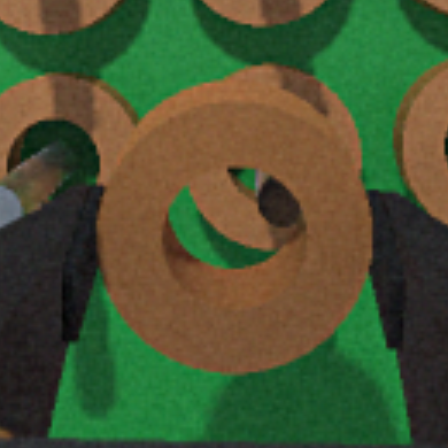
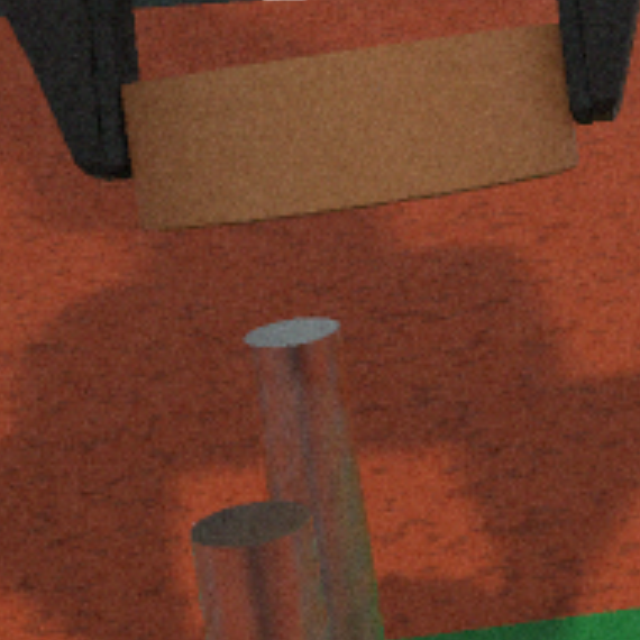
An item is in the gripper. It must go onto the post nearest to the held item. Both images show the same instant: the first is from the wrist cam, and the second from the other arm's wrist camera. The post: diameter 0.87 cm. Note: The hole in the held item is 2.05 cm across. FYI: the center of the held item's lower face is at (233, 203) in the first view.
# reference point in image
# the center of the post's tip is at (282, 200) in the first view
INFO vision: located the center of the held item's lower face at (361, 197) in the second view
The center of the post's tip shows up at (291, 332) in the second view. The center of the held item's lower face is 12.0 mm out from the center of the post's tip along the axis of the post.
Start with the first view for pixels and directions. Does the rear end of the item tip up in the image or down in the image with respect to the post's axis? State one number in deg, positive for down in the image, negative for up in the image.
10
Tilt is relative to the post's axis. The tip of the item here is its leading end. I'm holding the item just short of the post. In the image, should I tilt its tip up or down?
Down
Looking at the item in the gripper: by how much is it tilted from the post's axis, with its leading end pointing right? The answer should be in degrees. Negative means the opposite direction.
-1
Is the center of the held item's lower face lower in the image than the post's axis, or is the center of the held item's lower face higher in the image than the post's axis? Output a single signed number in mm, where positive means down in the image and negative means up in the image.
-1.9
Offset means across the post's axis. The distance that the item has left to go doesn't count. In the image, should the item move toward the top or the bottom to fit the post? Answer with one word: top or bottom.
bottom
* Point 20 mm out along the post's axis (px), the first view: (289, 228)
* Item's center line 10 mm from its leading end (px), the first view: (234, 230)
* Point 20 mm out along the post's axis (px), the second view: (259, 116)
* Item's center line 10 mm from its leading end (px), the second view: (345, 85)
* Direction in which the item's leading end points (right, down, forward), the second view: [0.14, 0.99, -0.02]
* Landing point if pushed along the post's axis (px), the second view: (380, 327)
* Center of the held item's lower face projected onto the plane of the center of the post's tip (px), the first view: (234, 189)
